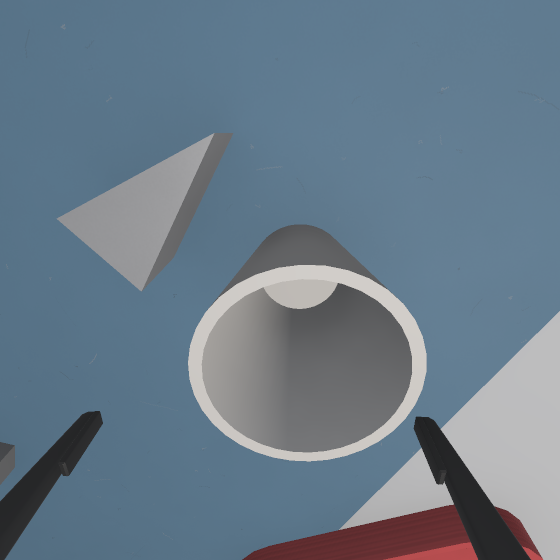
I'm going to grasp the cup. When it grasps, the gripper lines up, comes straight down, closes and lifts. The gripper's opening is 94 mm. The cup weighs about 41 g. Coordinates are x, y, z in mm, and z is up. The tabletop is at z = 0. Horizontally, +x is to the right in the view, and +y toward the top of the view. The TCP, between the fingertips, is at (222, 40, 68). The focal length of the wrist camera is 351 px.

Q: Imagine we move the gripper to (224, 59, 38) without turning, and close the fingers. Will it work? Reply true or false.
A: true

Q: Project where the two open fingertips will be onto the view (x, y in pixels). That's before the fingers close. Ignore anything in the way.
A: (138, 312) and (399, 314)

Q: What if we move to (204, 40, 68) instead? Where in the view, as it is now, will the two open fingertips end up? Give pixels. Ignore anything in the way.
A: (44, 415) and (352, 420)

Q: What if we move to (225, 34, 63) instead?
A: (123, 417) and (414, 422)
